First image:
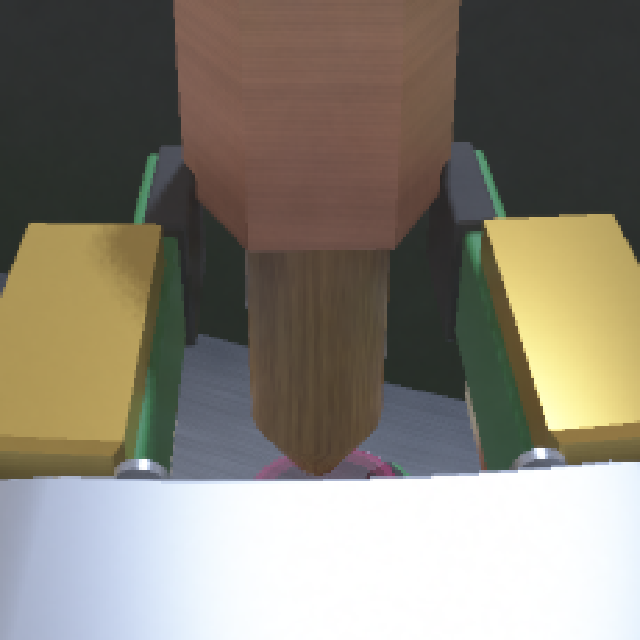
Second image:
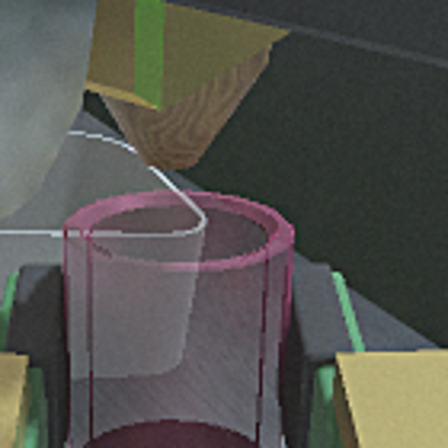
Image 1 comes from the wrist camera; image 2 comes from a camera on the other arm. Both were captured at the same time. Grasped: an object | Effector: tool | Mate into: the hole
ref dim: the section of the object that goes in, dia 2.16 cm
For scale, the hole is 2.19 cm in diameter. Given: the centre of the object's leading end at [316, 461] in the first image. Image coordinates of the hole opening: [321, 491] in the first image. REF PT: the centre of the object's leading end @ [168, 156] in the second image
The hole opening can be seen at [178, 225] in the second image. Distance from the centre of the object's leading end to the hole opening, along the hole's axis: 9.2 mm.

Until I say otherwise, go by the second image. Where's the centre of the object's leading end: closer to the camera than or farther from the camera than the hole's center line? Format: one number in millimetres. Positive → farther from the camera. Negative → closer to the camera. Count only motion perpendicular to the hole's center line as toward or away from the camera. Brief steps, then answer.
The second image: tip at [168, 156], hole at [178, 225]
The first image: tip at [316, 461], hole at [321, 491]
Let g be the gap along the axis, d the offset away from the second image's camera, and s the offset to the right in the second image
s ≈ -1.3 mm
In the second image it looks 8.0 mm out along the axis: 0.94 g + 0.34 d = 8.0
In the first image it looks -0.2 mm across the axis (right is positive): -0.47 d + 0.88 s = -0.2
Solving: g = 9.2 mm, d = -2.0 mm
Final answer: -2.0
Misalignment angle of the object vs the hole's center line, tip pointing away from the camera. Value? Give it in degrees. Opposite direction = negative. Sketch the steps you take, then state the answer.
Tip at [168, 156]
10 mm back along its center line: [171, 76]
If it were straight, that would be at [169, 72]
The difference has a component of 3.1 px closer to the camera
At about 1.9 px/mm, that's 3.1 / 1.9 = 1.6 mm
Its tail end leans asin(1.6 / 10) = 9° that way, so its tip points farther from the camera
Final answer: 9
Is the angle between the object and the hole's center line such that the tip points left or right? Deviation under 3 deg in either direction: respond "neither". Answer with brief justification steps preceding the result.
Tip at [168, 156]
10 mm back along its center line: [171, 76]
If it were straight, that would be at [169, 72]
The difference has a component of 1.8 px right
At about 8.84 px/mm, that's 1.8 / 8.84 = 0.2 mm
Its tail end leans asin(0.2 / 10) = 1° that way, so its tip points left
Final answer: neither
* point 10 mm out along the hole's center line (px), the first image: [316, 449]
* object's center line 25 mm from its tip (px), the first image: [316, 354]
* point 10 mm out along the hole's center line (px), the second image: [179, 145]
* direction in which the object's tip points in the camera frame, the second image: [-0.02, 0.91, 0.41]
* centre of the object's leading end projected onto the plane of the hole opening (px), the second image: [167, 231]
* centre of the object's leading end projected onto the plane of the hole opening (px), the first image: [322, 499]
